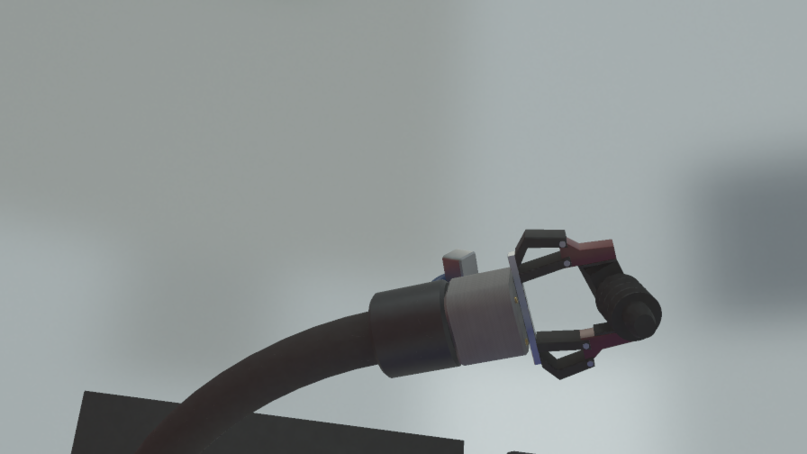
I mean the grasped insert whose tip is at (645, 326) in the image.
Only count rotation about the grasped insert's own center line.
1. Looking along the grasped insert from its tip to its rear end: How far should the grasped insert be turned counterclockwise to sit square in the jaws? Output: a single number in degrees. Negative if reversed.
-15
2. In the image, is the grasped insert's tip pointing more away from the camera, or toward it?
Toward
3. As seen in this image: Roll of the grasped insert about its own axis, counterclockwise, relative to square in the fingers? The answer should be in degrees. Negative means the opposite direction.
15
